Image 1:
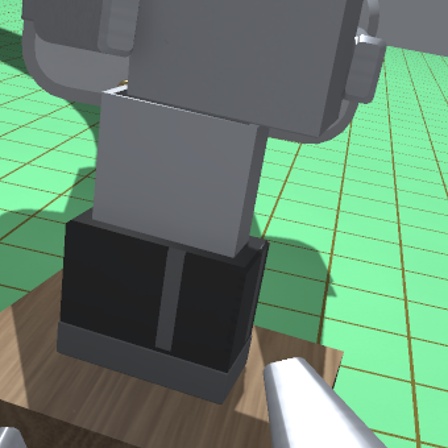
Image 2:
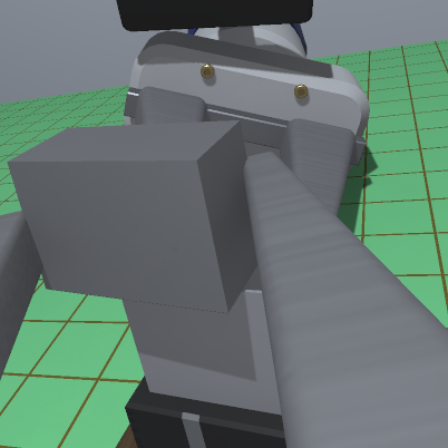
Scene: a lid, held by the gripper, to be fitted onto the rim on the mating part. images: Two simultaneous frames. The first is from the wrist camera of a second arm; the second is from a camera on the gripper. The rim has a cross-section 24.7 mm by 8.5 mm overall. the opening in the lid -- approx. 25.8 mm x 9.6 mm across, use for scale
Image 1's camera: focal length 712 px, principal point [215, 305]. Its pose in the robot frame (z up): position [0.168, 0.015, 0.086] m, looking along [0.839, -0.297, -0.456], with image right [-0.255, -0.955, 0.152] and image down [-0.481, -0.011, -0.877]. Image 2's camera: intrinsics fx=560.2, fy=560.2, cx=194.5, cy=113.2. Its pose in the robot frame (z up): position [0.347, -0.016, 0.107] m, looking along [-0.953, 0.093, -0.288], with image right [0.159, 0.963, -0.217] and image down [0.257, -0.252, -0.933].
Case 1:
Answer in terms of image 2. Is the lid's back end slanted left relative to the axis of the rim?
no
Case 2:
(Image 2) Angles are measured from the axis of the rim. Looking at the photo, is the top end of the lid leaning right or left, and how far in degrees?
Right, 1.6°
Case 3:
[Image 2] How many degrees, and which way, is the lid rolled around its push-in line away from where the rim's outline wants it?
2.0° clockwise.
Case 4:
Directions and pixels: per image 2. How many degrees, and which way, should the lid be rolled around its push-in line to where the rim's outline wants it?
2.0° counterclockwise.
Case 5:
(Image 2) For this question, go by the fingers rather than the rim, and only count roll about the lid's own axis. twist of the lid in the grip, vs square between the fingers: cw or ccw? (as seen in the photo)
cw
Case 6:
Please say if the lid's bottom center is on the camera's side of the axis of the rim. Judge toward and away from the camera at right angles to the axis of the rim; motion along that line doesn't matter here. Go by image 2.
no
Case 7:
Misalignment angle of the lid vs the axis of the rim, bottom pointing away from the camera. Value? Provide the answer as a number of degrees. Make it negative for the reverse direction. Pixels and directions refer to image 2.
-1.0
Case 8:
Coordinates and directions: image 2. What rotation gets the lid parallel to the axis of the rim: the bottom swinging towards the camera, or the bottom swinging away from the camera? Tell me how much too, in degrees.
away, 1.0°
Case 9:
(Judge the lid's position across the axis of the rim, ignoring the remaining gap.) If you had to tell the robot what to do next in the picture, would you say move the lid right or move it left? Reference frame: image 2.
I'd say move it right.
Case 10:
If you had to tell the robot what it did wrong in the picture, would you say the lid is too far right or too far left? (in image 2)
I'd say it's too far left.
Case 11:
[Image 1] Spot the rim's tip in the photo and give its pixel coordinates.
[187, 105]
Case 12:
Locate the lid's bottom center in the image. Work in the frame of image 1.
[234, 108]
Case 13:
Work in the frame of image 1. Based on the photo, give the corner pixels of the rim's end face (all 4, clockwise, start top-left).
[102, 91], [125, 84], [271, 117], [257, 127]
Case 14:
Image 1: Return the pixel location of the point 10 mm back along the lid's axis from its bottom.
[243, 40]
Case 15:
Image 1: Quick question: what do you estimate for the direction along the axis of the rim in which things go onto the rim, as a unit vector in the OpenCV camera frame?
[-0.15, 0.88, 0.46]
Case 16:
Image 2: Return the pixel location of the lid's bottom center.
[153, 273]
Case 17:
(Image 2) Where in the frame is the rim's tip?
[202, 269]
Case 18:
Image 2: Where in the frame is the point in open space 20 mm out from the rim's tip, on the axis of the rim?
[170, 143]
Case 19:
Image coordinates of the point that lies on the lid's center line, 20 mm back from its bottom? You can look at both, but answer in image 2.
[123, 147]
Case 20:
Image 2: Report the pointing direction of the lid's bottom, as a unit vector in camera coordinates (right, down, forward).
[0.19, 0.94, 0.27]
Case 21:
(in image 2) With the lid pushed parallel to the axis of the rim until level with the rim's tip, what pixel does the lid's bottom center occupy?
[154, 276]
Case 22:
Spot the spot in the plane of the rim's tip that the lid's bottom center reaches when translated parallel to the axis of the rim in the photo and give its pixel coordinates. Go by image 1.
[233, 112]
